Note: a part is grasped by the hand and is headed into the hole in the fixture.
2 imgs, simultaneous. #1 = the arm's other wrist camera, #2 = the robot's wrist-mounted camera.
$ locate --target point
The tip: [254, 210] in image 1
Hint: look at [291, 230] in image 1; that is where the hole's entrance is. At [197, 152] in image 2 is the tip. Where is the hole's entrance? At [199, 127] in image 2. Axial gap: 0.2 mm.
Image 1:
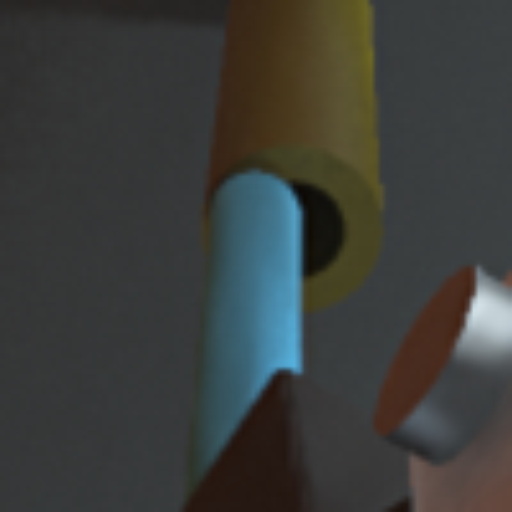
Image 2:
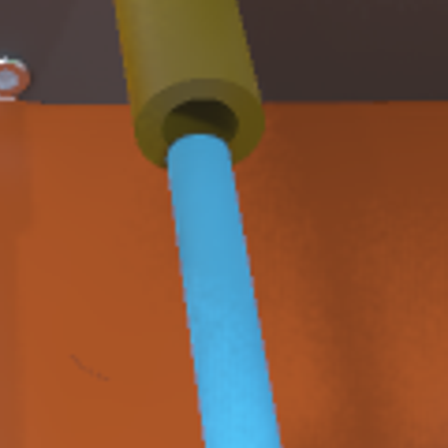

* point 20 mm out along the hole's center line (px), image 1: [286, 393]
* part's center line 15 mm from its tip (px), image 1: [249, 318]
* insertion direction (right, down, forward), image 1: [0.00, -0.32, 0.95]
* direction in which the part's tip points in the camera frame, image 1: [-0.01, -0.30, 0.95]
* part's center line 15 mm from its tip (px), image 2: [220, 303]
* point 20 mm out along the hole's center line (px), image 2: [241, 334]
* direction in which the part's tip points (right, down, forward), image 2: [0.00, -0.56, 0.83]
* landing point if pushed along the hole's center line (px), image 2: [196, 150]
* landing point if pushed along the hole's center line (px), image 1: [255, 208]
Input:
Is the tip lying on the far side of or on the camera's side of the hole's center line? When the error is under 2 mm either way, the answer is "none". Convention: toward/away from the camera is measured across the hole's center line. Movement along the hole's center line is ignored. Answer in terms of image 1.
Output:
none
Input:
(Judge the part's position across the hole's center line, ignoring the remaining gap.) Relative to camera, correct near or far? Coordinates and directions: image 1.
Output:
Far
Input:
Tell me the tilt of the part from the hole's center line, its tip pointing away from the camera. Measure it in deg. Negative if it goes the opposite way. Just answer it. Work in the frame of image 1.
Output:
+1
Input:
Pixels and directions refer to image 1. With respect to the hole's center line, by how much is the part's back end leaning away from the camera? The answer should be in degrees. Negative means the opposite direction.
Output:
-1
